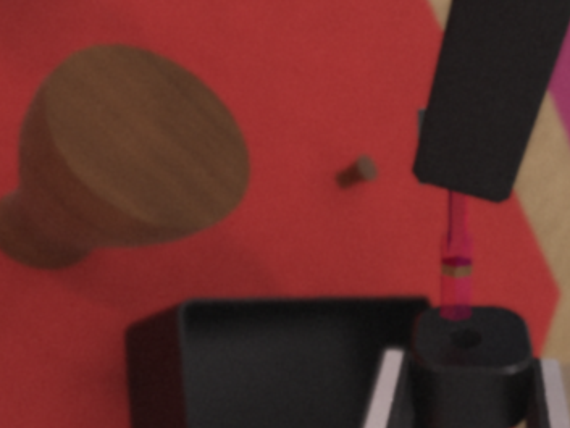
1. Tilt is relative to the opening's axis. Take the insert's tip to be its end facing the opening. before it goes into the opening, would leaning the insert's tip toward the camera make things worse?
yes

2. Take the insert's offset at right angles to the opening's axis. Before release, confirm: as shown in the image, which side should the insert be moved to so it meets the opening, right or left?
Right
